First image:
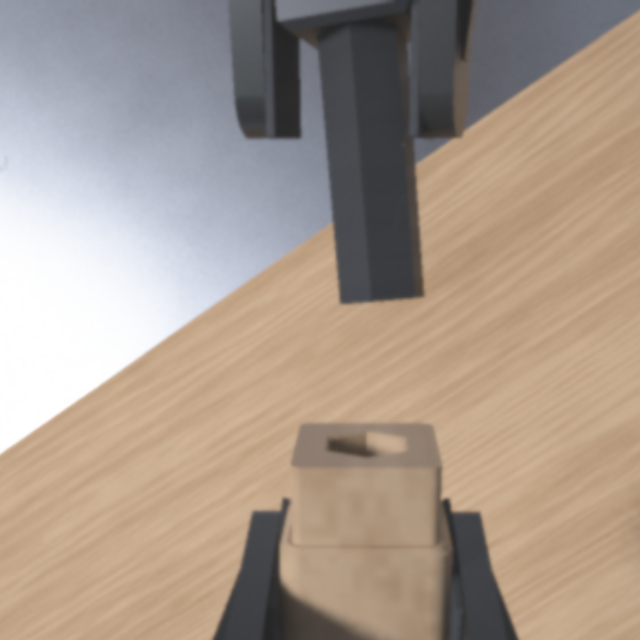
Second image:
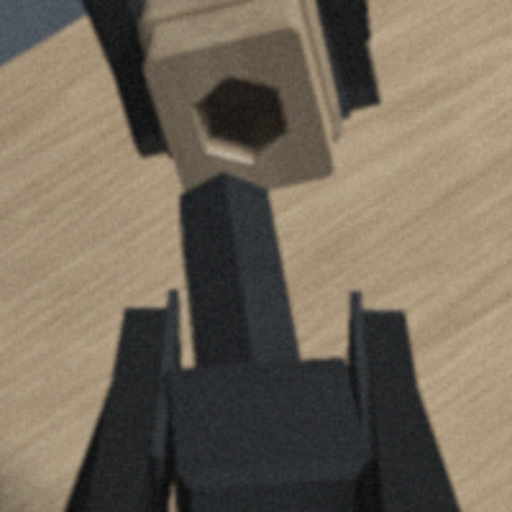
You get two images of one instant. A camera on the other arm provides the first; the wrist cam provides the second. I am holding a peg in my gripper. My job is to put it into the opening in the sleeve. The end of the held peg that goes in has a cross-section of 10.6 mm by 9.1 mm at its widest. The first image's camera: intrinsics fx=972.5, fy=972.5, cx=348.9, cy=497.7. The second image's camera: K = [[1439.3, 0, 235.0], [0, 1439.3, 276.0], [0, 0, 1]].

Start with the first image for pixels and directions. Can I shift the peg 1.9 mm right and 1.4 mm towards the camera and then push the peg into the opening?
Not yet. That move goes the wrong way. Swing the peg's tail end 5° right and 8° towards the camera, pivoting on its leading end. Roll it 15° counterclockwise, as seen from its tail end. Shift the peg 1.9 mm left and 1.4 mm towards the camera. Then slide it straight in.
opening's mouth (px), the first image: (366, 443)
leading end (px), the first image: (382, 301)
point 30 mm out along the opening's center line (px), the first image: (367, 190)
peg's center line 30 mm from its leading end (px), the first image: (361, 31)
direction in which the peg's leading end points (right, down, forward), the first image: [0.09, 0.98, 0.20]
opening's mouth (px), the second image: (241, 120)
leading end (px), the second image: (223, 213)
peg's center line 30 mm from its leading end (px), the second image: (255, 420)
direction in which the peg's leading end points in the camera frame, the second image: [-0.10, -0.63, 0.77]
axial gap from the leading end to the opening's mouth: 17.3 mm
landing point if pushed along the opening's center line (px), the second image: (228, 134)
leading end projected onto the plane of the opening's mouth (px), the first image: (381, 440)
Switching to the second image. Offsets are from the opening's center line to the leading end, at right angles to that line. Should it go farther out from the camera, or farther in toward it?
Farther in toward the camera, 1.9 mm.
